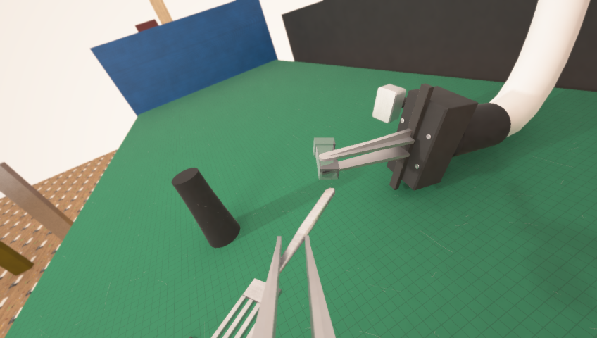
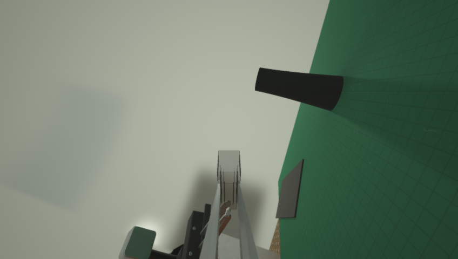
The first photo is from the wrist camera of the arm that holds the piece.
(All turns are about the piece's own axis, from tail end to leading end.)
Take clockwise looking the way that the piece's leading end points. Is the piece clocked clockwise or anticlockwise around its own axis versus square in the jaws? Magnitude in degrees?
Anticlockwise, 17 degrees
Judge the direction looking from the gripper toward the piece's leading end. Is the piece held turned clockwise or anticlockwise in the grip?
Anticlockwise
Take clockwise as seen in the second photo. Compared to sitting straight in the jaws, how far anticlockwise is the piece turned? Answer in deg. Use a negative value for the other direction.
-17
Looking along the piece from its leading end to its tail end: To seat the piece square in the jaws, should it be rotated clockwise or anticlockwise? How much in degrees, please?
Anticlockwise, 17 degrees
